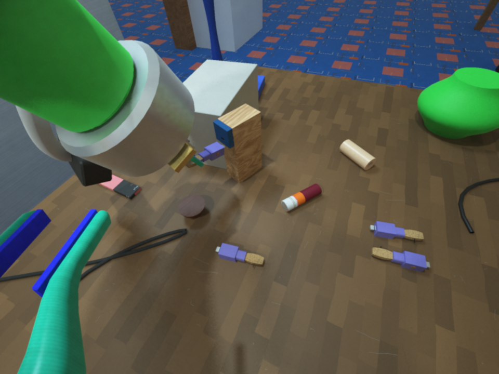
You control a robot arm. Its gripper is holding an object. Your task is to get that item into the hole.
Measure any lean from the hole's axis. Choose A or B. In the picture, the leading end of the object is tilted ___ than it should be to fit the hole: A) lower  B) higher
A
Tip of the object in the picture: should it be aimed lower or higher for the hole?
higher
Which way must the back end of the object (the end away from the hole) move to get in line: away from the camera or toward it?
Away from the camera
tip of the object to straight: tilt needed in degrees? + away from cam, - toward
-9°
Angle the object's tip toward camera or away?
toward
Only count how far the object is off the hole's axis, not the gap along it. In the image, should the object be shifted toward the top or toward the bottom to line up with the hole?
Toward the top
